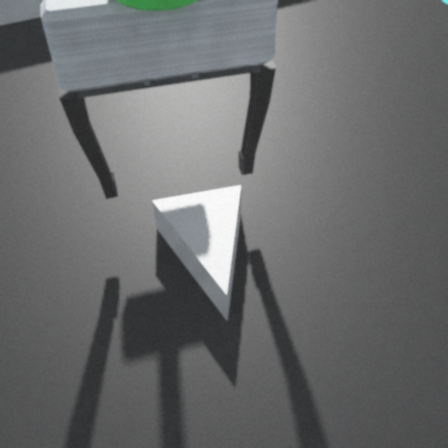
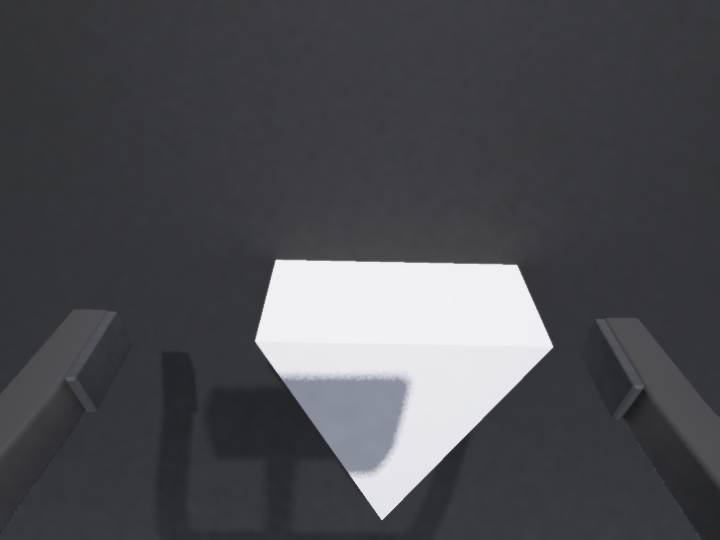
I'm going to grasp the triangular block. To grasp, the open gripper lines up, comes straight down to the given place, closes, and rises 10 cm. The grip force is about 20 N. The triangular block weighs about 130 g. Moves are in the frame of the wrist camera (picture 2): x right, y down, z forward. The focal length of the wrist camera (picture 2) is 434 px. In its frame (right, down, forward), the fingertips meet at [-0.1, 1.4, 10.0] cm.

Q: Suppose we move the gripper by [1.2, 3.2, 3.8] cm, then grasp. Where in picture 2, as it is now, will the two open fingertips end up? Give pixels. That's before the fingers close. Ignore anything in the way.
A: [227, 413] and [560, 418]

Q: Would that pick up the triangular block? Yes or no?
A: Yes
